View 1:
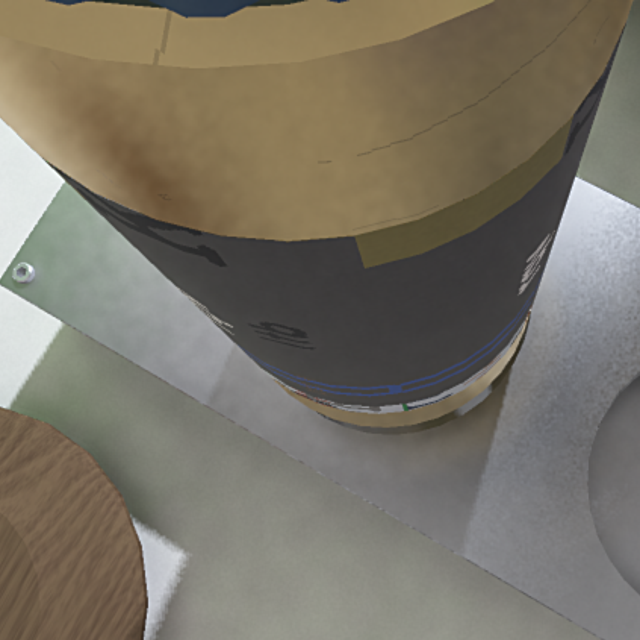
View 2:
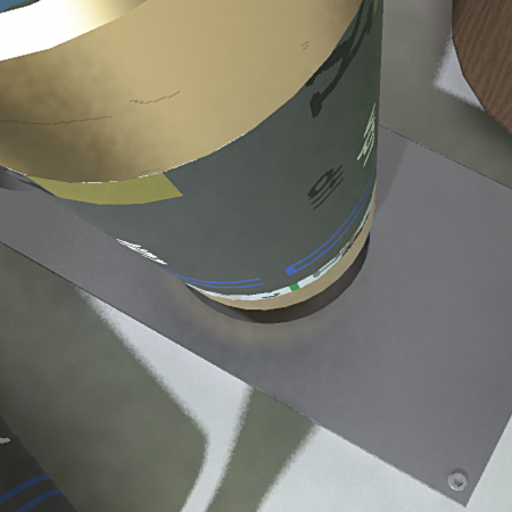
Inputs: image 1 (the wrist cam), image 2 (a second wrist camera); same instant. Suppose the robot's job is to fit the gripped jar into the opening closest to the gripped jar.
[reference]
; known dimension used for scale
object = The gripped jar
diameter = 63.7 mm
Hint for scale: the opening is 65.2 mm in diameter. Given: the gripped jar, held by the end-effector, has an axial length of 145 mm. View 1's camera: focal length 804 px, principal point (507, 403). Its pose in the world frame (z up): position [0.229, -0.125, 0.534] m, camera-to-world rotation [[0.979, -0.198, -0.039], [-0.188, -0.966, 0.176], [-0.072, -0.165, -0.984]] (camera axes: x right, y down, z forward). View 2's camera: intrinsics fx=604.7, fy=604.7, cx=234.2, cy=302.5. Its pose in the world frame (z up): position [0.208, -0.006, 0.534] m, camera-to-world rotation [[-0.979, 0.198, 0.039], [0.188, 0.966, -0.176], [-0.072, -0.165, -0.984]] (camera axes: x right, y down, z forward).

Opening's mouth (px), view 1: (394, 298)
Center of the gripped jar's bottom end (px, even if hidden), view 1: (387, 286)
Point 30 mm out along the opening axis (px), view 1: (363, 254)
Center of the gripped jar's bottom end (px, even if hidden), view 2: (262, 202)
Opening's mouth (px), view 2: (267, 220)
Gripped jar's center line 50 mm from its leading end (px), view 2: (223, 128)
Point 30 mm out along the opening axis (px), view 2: (265, 185)
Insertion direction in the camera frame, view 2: [0.07, 0.17, 0.98]
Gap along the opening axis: 13 mm
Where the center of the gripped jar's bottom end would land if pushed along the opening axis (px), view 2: (263, 216)
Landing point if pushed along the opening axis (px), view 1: (399, 303)
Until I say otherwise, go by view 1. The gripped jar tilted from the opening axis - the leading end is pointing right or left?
Left
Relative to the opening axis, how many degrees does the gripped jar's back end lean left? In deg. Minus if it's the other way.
-8
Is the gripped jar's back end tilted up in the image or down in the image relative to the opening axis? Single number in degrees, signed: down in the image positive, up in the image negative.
-1
